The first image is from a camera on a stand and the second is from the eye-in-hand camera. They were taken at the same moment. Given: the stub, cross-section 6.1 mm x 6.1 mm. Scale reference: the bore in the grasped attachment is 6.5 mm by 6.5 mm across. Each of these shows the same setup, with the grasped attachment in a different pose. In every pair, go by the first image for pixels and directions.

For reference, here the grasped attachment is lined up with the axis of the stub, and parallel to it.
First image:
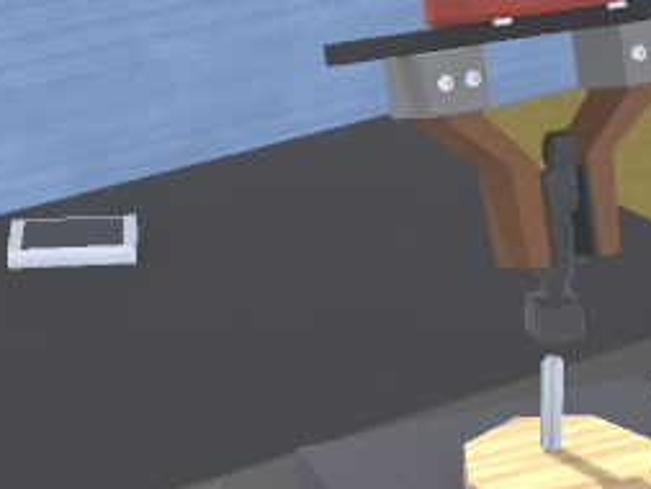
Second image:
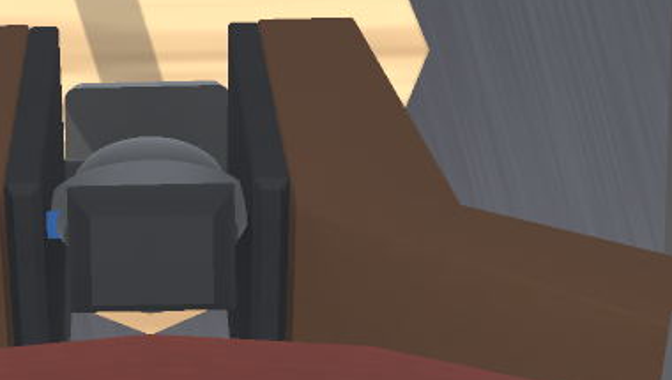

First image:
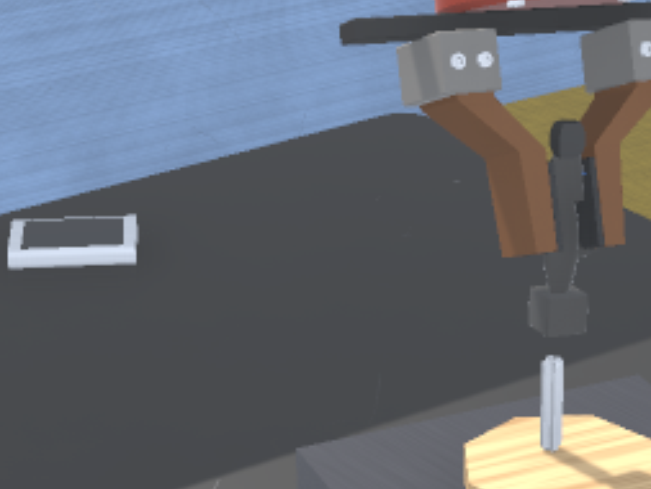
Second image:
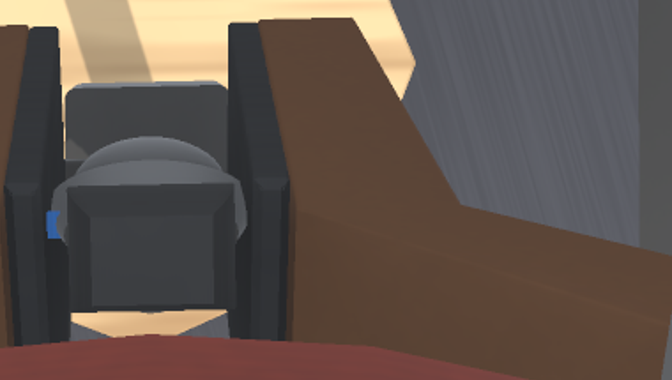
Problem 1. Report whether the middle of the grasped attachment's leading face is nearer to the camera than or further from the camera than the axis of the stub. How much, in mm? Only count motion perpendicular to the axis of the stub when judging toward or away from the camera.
3.3 mm further
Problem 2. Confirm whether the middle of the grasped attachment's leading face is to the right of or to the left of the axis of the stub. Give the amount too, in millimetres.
0.8 mm right
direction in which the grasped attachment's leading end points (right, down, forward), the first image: [-0.03, 0.95, 0.30]

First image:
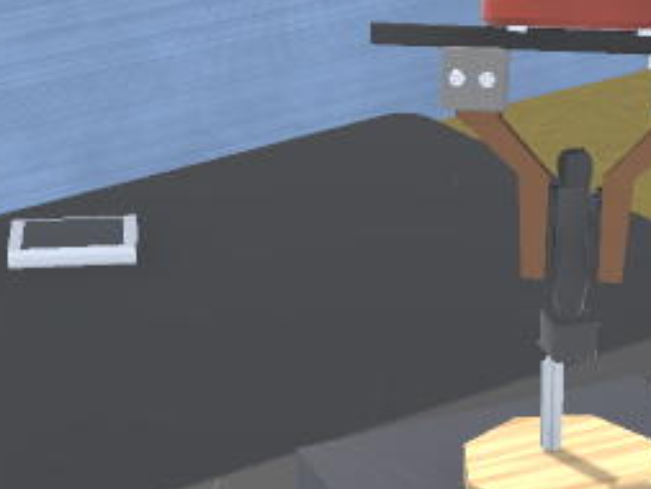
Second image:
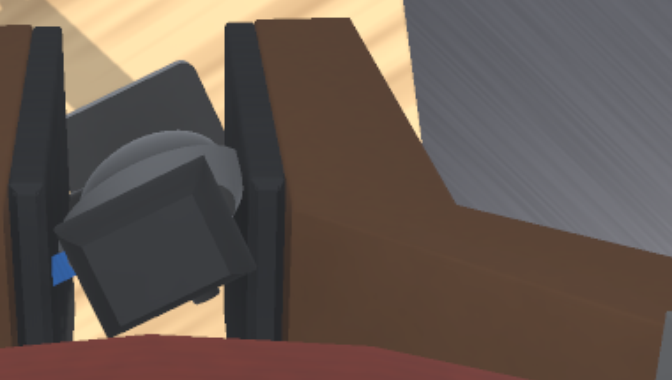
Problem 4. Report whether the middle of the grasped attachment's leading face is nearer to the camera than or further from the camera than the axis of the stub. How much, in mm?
4.1 mm nearer
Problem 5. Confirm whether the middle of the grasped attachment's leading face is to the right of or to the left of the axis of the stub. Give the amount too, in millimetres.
4.0 mm right
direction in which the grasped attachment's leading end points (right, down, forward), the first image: [0.00, 0.91, 0.42]

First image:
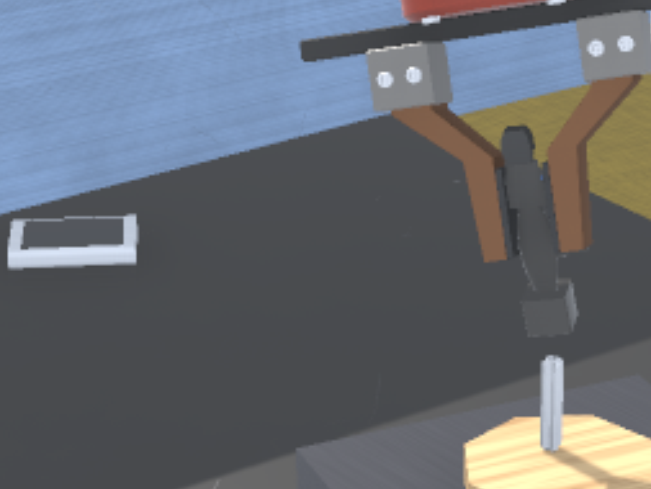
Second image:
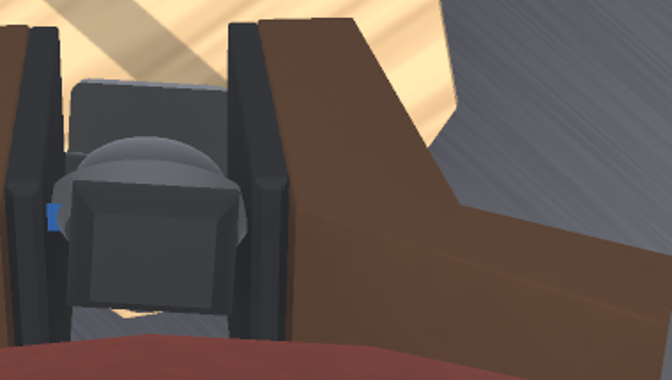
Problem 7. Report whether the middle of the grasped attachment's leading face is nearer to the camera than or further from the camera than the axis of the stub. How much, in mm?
1.4 mm further
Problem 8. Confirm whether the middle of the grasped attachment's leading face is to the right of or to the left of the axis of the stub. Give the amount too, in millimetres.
0.3 mm left
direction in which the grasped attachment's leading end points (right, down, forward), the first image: [0.21, 0.90, 0.39]

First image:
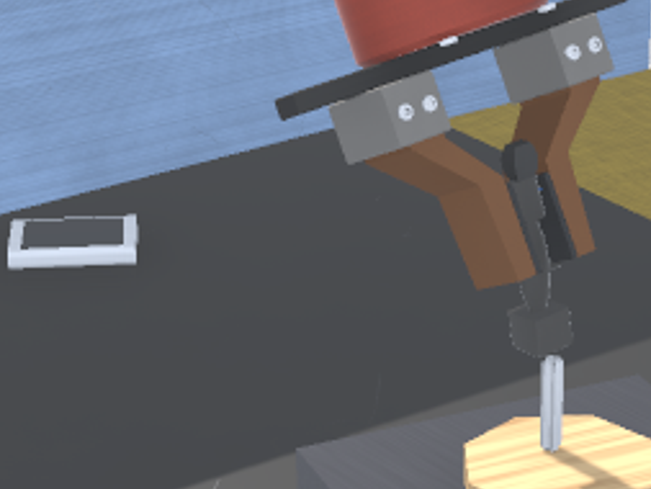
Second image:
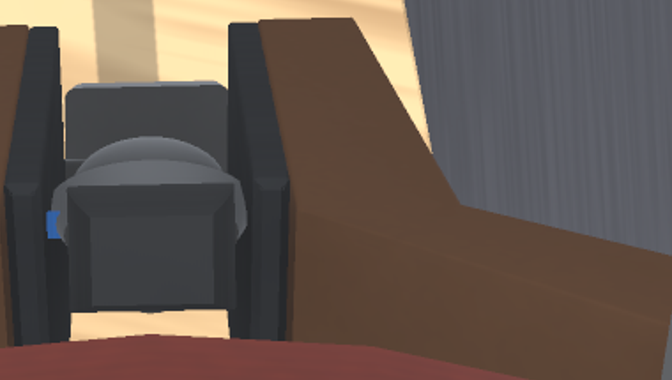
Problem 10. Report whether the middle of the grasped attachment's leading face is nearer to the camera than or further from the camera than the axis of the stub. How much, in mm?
2.5 mm nearer
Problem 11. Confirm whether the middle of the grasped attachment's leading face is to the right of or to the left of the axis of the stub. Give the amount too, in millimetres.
3.0 mm left
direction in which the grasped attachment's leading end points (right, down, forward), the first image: [0.14, 0.92, 0.36]
